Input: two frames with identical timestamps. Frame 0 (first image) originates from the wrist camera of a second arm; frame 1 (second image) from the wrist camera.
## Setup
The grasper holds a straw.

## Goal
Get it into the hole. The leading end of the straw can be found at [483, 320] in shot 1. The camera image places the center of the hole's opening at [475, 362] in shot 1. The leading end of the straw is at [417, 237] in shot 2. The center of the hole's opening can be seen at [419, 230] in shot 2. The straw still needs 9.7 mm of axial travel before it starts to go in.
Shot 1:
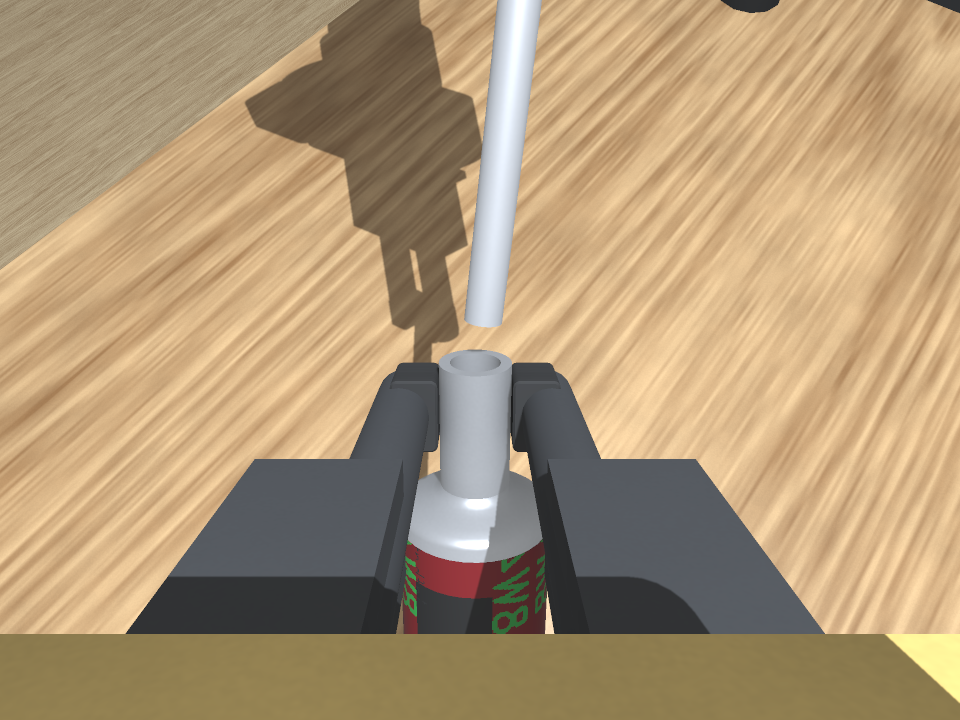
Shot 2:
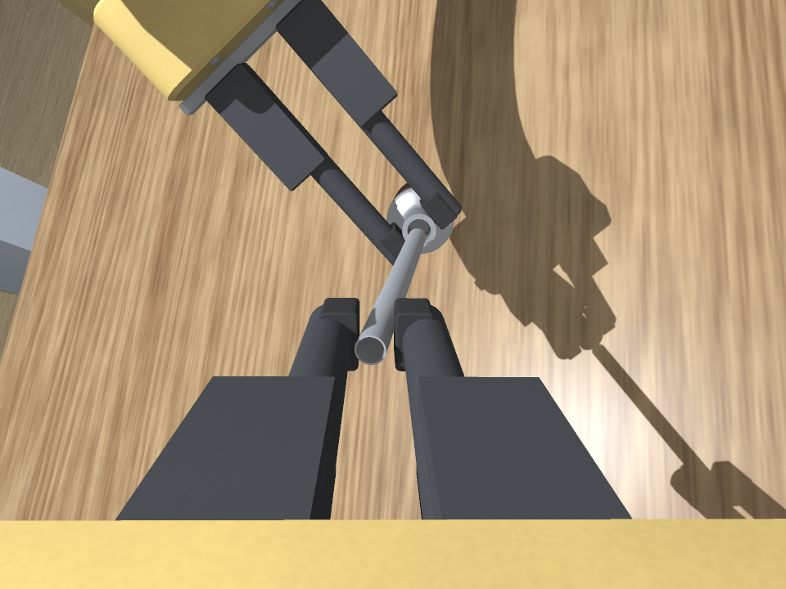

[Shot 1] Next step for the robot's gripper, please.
Tilt the straw's back end 5.7° left, pivoting on its tip. Shift the straw 1.7 mm left. Then guide it straight in.

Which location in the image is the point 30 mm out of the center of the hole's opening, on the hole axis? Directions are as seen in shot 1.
[475, 231]

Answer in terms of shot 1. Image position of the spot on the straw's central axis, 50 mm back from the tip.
[509, 85]

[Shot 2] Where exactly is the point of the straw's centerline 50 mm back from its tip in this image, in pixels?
[405, 264]

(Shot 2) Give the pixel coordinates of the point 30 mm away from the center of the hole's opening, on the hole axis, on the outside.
[418, 240]

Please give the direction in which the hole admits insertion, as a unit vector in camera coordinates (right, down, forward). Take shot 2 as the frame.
[0.06, -0.24, 0.97]

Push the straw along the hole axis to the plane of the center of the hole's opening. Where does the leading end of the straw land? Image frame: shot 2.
[417, 234]

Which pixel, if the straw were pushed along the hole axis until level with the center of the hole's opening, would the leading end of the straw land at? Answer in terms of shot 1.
[482, 361]
